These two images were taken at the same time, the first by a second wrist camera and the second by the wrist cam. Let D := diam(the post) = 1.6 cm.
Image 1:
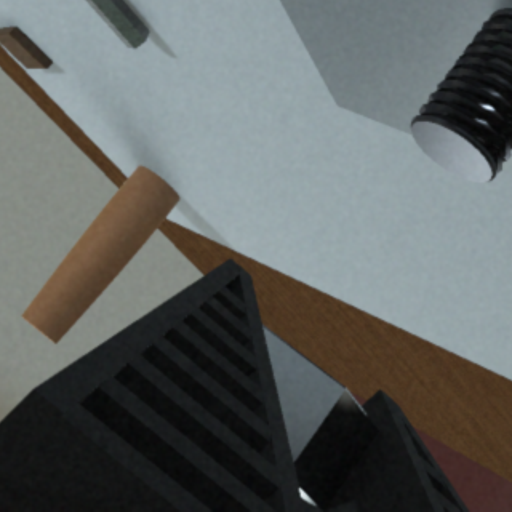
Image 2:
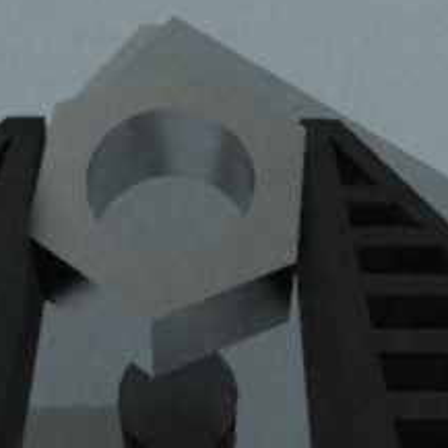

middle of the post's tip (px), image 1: (450, 152)
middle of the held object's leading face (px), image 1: (295, 366)
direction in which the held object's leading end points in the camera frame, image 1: [0.60, -0.74, 0.29]
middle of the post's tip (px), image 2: (177, 393)
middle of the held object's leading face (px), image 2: (172, 244)
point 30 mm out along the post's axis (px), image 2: (173, 291)
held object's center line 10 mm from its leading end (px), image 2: (170, 197)
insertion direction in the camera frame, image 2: [0.01, 0.64, 0.77]
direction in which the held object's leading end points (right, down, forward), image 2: [0.00, 0.64, 0.77]
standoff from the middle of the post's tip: 41 mm
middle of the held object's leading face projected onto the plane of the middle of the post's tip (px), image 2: (177, 391)
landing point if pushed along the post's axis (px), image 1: (450, 152)
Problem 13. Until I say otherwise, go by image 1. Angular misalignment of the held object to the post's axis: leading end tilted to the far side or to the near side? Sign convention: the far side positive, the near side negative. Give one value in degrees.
0
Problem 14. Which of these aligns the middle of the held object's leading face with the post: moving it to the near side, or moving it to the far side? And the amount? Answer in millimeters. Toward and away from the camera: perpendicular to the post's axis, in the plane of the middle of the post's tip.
0 mm
